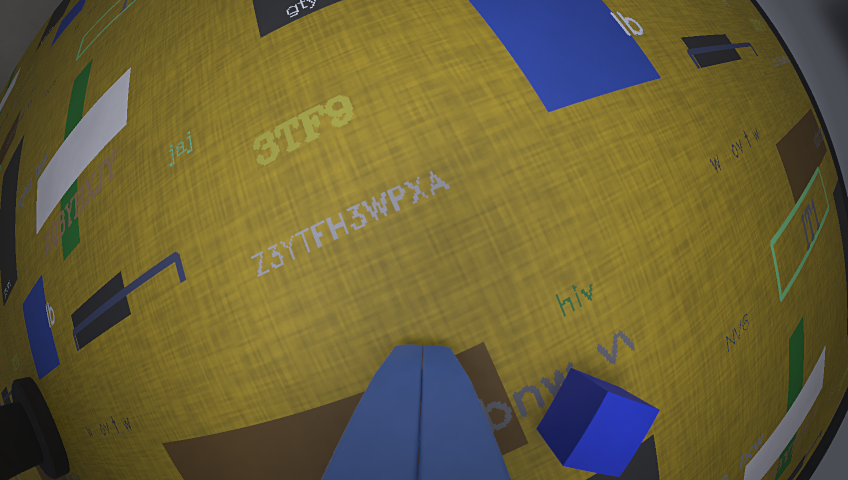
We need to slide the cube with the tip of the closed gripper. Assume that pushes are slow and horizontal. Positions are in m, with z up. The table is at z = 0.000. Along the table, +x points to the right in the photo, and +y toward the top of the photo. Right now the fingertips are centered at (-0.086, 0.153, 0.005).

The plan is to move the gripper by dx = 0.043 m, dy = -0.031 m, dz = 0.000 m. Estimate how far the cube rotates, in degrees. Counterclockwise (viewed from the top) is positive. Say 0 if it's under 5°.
56

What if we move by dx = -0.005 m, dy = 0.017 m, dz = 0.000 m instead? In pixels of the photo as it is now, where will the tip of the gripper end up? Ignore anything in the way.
(405, 290)
